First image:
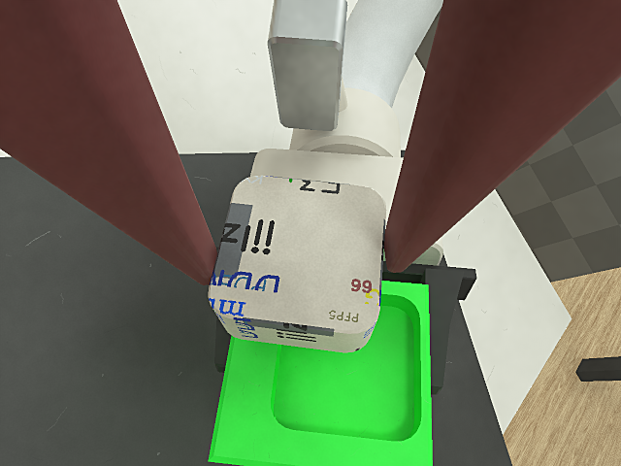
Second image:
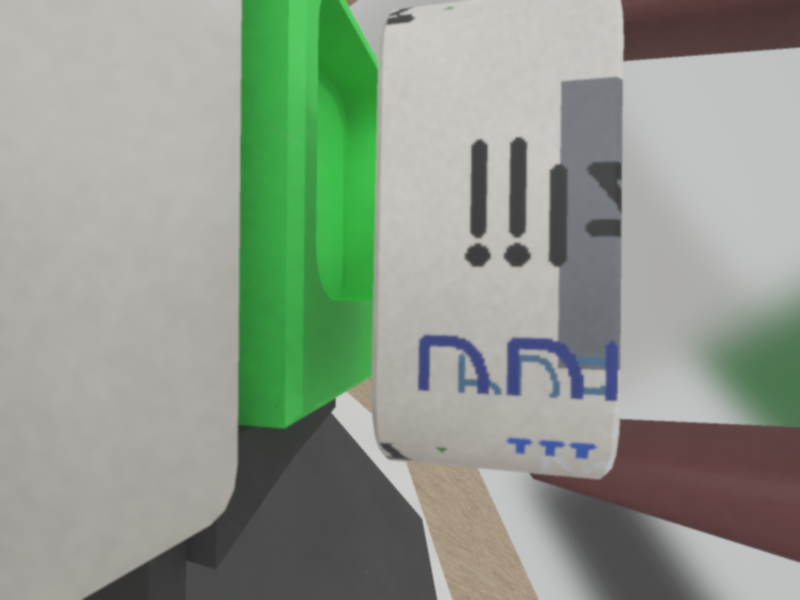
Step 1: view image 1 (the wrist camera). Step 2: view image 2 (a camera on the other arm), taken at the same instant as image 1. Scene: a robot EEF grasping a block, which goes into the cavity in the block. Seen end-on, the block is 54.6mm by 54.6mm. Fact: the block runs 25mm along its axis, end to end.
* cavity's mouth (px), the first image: (348, 358)
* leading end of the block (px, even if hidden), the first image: (303, 275)
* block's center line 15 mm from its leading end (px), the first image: (301, 258)
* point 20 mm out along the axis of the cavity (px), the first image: (352, 344)
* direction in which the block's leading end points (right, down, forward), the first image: [0.02, 0.46, 0.89]
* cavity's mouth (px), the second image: (365, 175)
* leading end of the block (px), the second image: (418, 254)
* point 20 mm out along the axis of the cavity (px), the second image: (455, 171)
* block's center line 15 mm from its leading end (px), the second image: (513, 254)
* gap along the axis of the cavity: 16.8 mm
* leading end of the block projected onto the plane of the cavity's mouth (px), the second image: (321, 255)
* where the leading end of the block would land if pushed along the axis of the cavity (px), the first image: (304, 292)
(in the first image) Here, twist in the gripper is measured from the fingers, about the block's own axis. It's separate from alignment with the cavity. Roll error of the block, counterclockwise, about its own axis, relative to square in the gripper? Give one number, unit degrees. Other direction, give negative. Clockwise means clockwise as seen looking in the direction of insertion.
-11
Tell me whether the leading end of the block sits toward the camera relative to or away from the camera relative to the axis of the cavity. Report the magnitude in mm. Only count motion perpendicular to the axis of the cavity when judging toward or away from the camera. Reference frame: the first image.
25.7 mm away
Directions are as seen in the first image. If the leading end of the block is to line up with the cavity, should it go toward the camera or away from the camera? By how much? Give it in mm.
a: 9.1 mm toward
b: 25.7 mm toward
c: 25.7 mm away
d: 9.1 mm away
b
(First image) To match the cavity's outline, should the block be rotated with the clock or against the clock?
against
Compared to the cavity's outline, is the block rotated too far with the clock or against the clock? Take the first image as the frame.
with
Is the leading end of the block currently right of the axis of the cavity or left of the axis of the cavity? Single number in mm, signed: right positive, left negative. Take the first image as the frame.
-19.4
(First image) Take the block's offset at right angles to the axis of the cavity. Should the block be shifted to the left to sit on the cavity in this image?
No
